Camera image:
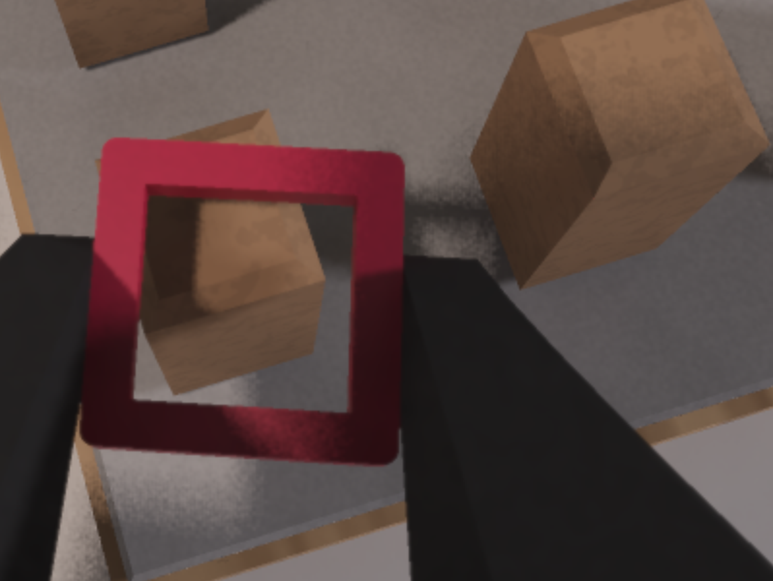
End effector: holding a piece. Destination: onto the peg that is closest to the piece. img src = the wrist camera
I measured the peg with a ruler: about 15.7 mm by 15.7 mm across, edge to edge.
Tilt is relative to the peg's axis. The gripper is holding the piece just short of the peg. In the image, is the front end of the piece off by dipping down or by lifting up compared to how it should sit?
up

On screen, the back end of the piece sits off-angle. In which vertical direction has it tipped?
Down

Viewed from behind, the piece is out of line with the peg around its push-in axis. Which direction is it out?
Clockwise

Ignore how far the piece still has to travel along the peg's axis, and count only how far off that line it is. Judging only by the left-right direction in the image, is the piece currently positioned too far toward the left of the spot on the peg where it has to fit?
No

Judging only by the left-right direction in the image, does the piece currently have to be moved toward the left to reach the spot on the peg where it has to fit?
Yes

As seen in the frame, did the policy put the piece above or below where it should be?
Below

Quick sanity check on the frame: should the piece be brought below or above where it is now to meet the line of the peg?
Above
